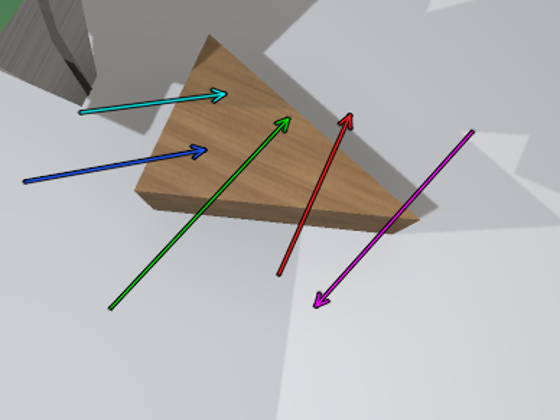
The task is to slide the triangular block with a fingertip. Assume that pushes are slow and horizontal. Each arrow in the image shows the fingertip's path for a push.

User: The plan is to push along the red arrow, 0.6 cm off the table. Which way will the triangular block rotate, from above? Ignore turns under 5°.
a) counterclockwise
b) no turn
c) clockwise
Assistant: a
